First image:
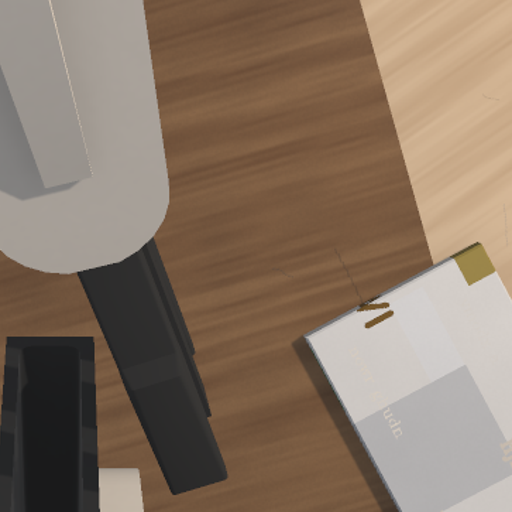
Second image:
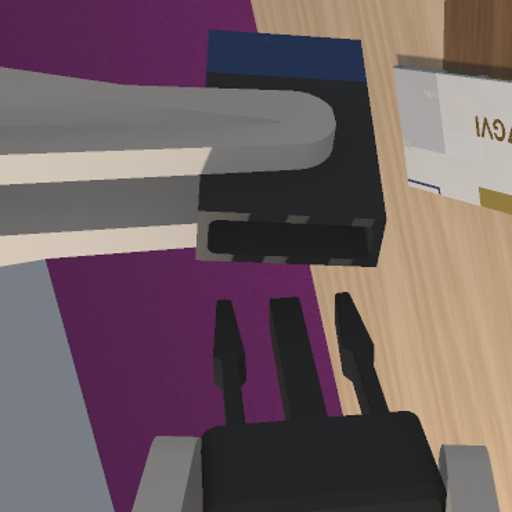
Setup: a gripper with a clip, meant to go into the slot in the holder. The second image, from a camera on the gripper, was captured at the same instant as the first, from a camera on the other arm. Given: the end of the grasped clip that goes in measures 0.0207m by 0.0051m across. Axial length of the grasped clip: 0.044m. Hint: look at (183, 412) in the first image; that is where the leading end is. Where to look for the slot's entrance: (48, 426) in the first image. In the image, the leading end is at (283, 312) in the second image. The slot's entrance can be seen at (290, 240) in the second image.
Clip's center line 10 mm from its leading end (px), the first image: (151, 333)
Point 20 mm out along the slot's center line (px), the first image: (46, 259)
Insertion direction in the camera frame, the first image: [0.00, 0.84, 0.54]
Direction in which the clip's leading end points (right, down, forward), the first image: [0.34, 0.82, 0.46]
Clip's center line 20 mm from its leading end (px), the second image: (300, 393)
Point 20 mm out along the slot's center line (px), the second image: (295, 360)
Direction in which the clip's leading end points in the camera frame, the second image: [-0.16, -0.36, 0.92]
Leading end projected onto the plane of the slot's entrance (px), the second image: (283, 303)
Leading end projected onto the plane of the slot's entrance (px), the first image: (181, 424)

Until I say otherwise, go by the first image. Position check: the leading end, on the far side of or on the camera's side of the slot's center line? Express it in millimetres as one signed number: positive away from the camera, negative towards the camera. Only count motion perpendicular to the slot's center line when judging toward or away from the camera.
1.1

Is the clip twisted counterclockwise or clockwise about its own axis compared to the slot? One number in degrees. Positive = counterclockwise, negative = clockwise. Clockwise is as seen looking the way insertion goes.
4

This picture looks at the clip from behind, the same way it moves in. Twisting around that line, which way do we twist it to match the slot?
Clockwise.

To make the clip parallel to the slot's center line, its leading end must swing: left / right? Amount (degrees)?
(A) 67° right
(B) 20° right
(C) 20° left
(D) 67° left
C

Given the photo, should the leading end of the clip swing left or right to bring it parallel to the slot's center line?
Left

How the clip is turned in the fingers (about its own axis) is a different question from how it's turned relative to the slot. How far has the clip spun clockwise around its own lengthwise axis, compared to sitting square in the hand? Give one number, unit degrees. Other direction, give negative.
-1

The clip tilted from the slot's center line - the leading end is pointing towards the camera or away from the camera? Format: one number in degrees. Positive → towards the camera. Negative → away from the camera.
2

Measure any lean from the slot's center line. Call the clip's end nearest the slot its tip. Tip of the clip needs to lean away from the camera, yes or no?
Yes

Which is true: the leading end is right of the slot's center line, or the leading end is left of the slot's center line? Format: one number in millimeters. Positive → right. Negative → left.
12.6

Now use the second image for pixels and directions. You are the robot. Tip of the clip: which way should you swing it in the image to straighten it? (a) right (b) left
a

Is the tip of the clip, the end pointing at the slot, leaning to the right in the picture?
No
